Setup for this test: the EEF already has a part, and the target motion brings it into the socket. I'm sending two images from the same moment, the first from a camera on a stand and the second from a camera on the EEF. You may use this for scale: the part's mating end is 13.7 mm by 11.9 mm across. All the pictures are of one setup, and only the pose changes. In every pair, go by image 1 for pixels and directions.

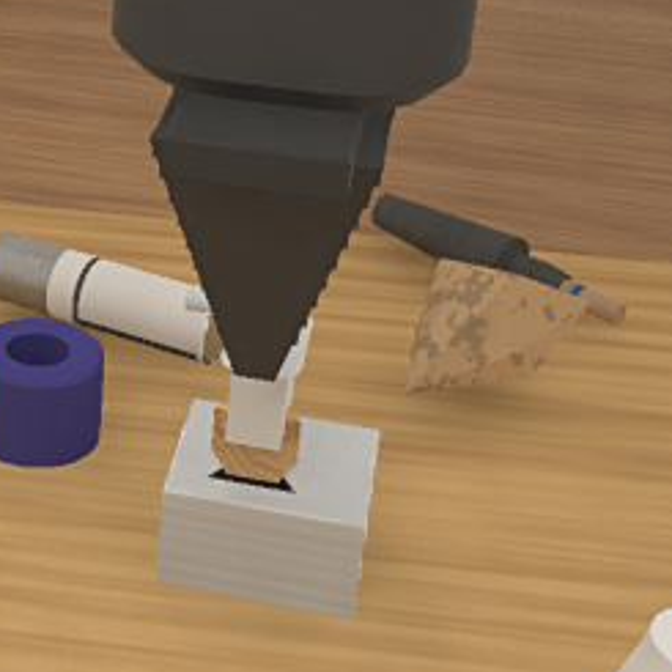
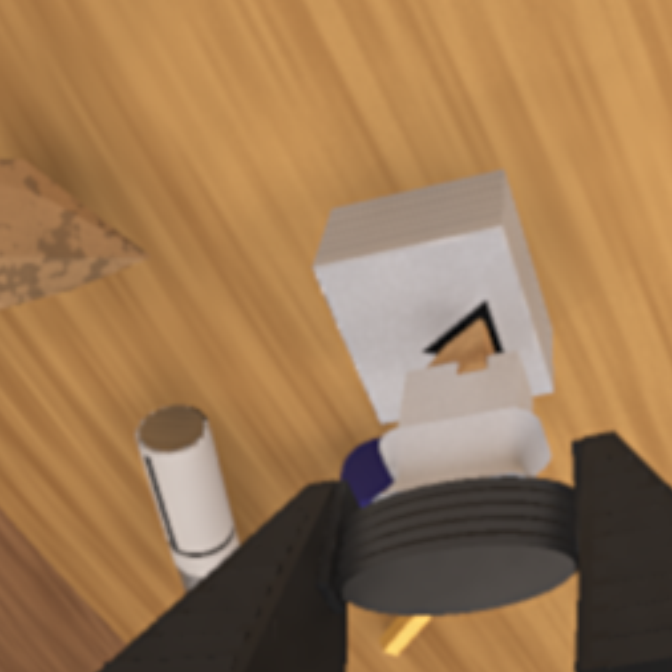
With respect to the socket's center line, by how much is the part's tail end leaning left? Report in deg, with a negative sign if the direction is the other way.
0
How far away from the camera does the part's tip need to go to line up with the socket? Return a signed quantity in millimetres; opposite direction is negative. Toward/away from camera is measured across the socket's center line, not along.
0.0
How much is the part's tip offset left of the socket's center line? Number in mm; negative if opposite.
0.0
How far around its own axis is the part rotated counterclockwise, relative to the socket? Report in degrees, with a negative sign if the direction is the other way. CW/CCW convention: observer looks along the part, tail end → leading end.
0

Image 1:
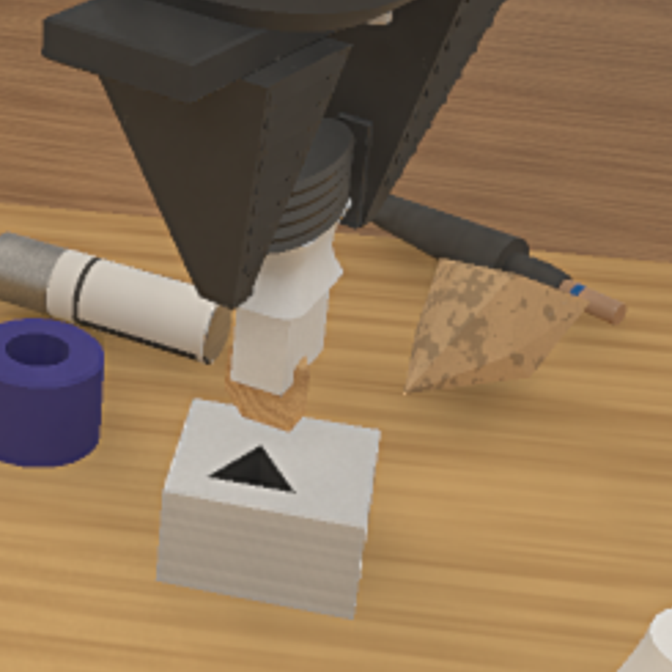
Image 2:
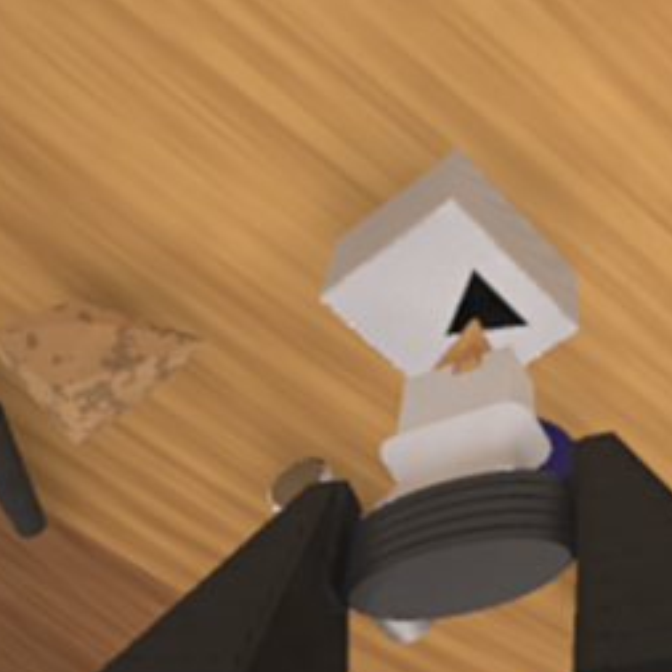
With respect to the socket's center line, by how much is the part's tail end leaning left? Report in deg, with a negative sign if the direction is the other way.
0
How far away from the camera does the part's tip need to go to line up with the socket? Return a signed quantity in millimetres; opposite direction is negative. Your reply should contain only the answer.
0.2
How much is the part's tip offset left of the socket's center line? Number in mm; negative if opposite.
-1.9
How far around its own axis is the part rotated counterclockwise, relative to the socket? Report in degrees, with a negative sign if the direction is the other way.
-16
